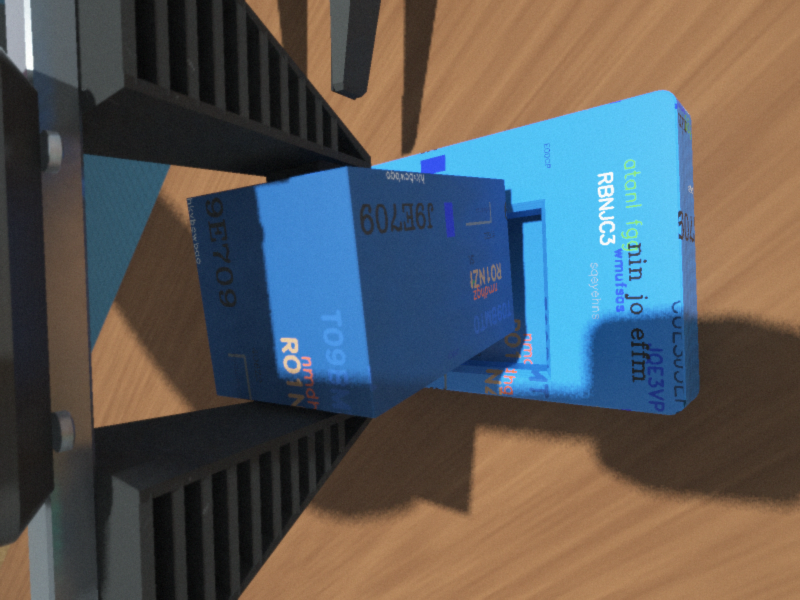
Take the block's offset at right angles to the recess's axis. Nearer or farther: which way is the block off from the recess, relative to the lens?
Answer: Farther

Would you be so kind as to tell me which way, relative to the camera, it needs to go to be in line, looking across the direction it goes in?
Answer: Toward the camera

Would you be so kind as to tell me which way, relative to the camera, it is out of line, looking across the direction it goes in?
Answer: Away from the camera

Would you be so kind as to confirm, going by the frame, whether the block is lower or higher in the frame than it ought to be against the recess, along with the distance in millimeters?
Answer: Higher, 9.6 mm

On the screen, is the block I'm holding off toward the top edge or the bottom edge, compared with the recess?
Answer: top

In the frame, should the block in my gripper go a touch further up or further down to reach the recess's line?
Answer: down

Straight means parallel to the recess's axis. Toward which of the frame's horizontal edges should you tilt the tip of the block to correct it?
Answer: Toward the bottom edge

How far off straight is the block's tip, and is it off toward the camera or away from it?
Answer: 7°, away from the camera

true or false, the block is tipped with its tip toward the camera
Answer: false

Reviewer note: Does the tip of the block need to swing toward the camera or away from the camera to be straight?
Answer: The tip needs to swing 7° toward the camera.
